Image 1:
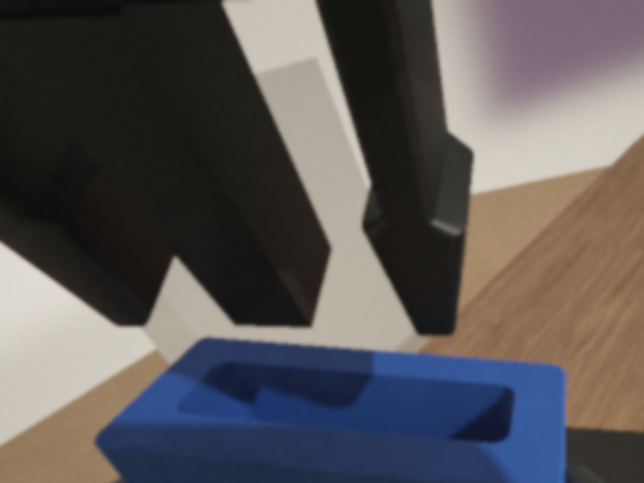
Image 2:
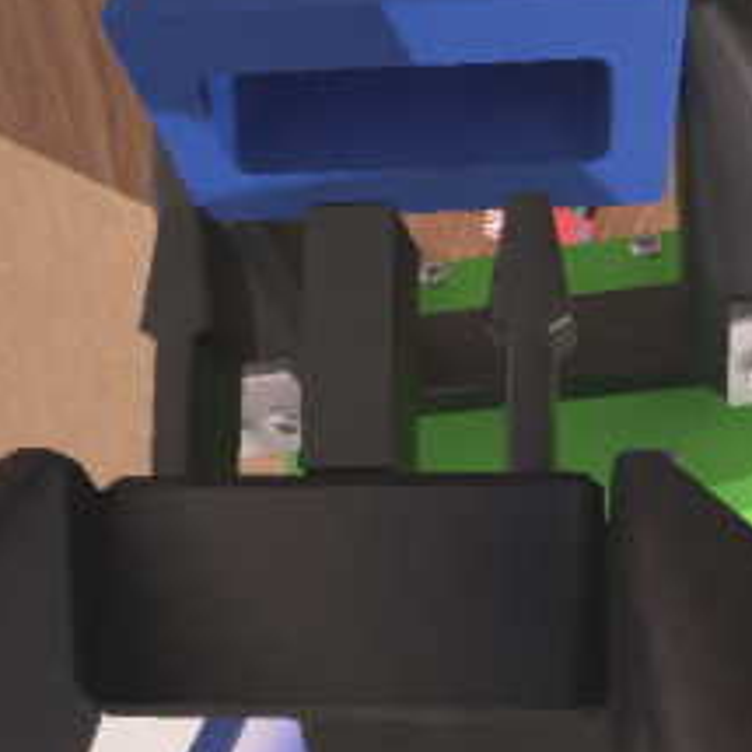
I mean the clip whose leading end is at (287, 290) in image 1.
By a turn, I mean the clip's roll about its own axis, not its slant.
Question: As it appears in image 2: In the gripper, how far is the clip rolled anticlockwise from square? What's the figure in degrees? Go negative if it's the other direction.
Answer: 4.9

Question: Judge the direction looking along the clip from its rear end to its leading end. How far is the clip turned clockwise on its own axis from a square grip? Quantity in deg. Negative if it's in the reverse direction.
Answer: -4.9

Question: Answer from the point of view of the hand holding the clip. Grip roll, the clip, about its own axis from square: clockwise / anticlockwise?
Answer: anticlockwise

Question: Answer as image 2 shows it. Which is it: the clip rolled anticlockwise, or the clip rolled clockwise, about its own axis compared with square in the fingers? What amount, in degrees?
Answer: anticlockwise, 4.9 deg
